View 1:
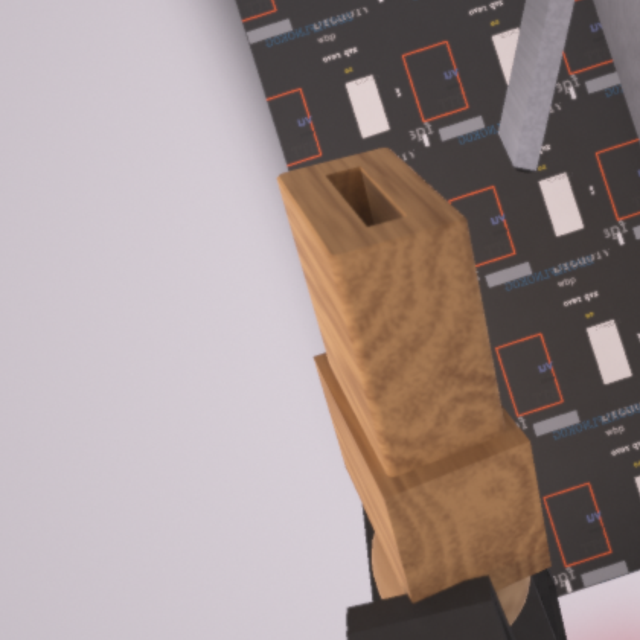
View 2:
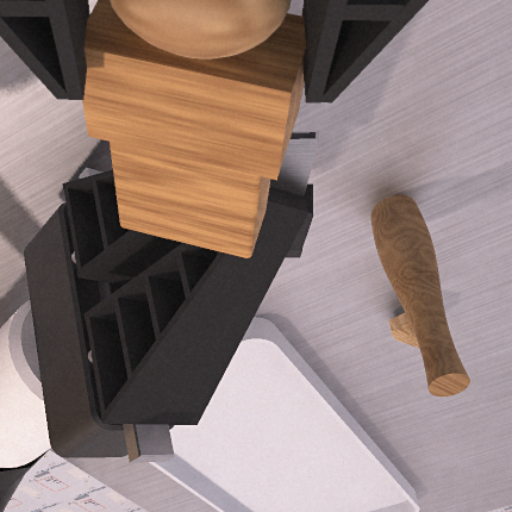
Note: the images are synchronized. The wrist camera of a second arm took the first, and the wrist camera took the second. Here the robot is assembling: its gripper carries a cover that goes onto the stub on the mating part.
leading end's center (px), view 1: (363,194)
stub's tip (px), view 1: (514,155)
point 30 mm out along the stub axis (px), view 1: (468,372)
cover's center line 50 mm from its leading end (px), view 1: (450,558)
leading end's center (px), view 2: (193,217)
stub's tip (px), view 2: (278,136)
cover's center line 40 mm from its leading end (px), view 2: (195,45)
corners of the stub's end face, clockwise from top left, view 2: (242,134), (315,132), (315,138), (242,140)
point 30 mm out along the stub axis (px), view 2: (289,58)
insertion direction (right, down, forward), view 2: [0.07, 0.11, 0.99]
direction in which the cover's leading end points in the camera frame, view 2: [0.00, 0.46, 0.89]
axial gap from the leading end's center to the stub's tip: 2.8 mm
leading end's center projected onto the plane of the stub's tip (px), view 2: (194,221)
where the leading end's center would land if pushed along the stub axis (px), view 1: (367,167)
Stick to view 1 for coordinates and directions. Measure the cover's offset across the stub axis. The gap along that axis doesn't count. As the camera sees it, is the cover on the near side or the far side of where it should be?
the near side
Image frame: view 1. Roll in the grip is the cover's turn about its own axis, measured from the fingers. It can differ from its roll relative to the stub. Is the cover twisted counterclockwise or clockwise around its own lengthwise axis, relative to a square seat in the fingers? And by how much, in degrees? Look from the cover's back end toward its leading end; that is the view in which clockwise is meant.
clockwise, 16°
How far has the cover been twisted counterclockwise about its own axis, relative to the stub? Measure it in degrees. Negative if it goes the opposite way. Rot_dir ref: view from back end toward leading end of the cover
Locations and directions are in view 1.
-16
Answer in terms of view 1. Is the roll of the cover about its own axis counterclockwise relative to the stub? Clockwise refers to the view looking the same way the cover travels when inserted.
no
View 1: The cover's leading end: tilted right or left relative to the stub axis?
left
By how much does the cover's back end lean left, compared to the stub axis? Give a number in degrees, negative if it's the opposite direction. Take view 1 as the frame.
-20
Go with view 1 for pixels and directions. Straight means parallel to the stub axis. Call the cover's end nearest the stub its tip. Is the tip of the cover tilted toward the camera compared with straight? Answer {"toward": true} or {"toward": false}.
{"toward": true}
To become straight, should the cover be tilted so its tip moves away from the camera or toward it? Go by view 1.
It should be tilted so its tip moves away from the camera.
